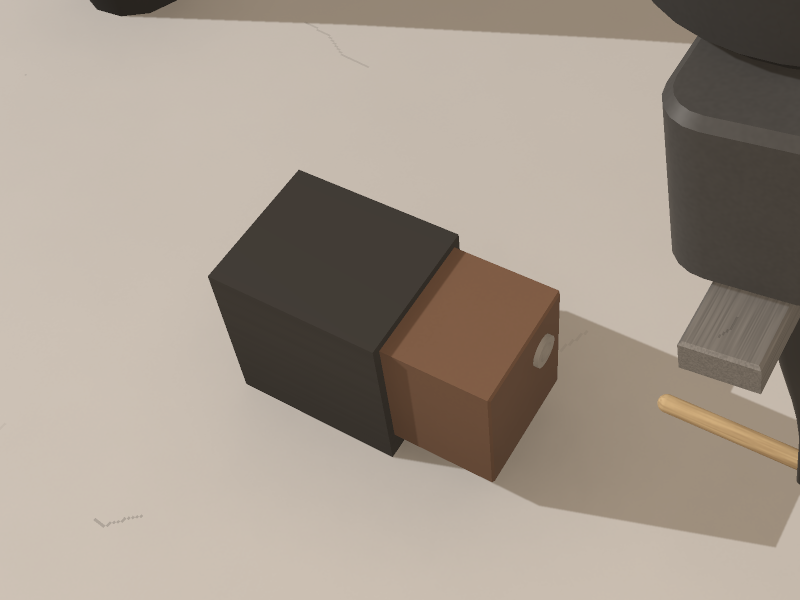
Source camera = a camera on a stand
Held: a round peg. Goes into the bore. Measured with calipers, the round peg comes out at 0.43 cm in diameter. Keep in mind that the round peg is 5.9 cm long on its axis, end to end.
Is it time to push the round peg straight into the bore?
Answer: Yes. It's lined up and straight, so slide it straight in.
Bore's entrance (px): (546, 352)
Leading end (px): (658, 399)
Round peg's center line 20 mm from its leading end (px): (743, 436)
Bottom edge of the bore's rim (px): (541, 361)
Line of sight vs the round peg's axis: 81°
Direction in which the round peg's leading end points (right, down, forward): [-0.85, -0.37, 0.37]
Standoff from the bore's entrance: 28.0 mm
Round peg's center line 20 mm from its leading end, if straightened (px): (743, 436)
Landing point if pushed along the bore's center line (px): (546, 351)
